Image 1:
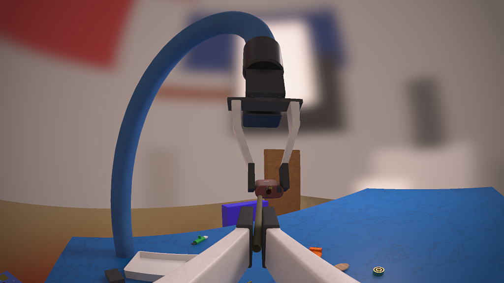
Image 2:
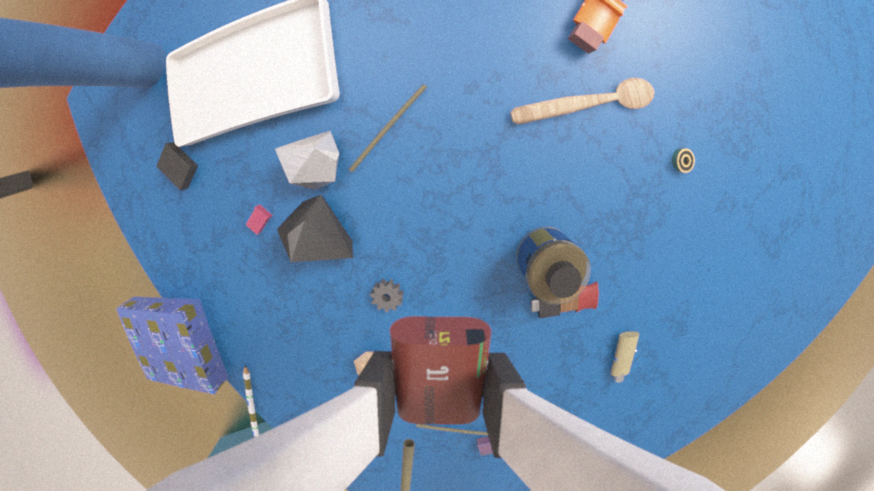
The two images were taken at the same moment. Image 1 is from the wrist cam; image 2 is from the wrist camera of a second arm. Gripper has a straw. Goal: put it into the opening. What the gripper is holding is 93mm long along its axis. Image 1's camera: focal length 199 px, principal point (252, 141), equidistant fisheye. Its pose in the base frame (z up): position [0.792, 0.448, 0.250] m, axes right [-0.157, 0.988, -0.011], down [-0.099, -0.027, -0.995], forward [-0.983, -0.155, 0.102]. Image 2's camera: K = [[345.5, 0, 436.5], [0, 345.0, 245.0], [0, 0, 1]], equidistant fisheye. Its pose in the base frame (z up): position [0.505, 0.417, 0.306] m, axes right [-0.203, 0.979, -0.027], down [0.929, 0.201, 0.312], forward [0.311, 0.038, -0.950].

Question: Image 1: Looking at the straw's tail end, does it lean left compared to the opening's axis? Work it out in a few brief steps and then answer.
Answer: Tip at (259, 197)
50 mm back along its center line: (258, 216)
If it were straight, that would be at (265, 216)
The difference has a component of 6.7 px left
At about 1.53 px/mm, that's 6.7 / 1.53 = 4.4 mm
Its tail end leans asin(4.4 / 50) = 5° that way, so its tip points right
Final answer: yes
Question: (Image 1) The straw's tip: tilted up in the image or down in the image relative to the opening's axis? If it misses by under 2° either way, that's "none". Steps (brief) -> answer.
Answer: Tip at (259, 197)
50 mm back along its center line: (258, 216)
If it were straight, that would be at (265, 216)
The difference has a component of 0.2 px up in the image
At about 1.4 px/mm, that's 0.2 / 1.4 = 0.1 mm
Its tail end leans asin(0.1 / 50) = 0° that way
Final answer: none
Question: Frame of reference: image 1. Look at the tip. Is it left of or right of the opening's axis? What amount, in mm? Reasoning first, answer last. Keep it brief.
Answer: Tip at (259, 197), opening at (268, 191)
Gap along the axis ≈ 20.8 mm
Pushed straight in, it lands at (258, 192)
Its miss has a component of 10.4 px left
Scale that way ≈ 1.0 px/mm
Offset = 10.4 / 1.0 = 10.4 mm
Final answer: left, 10.4 mm
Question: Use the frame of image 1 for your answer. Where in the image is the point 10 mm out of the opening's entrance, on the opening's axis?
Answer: (270, 194)
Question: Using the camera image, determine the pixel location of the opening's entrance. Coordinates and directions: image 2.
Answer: (436, 412)
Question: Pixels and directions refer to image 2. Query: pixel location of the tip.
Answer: (409, 443)
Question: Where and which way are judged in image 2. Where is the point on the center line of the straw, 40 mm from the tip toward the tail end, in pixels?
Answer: (405, 487)
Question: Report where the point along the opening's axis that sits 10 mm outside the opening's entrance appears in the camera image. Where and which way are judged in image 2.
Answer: (436, 429)
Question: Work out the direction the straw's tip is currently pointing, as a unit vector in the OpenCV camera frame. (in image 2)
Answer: [0.10, -0.92, -0.38]
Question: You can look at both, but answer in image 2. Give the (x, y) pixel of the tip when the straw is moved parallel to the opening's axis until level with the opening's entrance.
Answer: (406, 410)
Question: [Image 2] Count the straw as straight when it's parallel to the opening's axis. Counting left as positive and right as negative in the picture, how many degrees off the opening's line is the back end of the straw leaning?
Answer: 5°
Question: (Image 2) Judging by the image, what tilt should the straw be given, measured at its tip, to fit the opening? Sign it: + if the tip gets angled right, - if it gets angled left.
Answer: -5°
